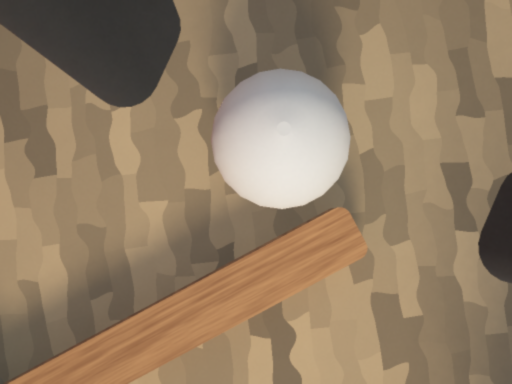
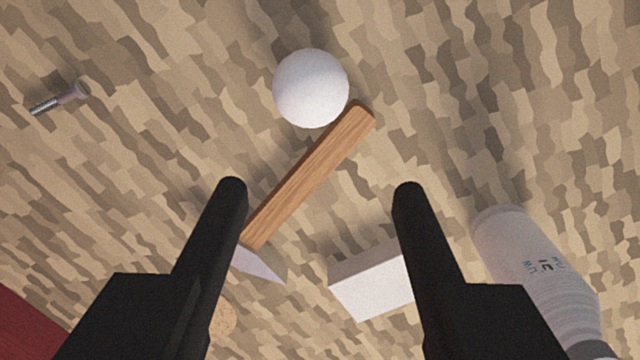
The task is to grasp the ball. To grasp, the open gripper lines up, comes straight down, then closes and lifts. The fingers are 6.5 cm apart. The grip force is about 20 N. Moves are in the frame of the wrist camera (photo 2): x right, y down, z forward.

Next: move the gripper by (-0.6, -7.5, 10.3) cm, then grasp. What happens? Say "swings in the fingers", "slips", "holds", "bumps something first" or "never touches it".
holds

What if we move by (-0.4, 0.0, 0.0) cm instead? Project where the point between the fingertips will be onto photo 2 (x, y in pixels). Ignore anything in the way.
(311, 197)

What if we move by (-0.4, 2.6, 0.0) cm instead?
(311, 254)

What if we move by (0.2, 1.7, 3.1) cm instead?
(324, 225)

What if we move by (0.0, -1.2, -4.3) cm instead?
(320, 167)
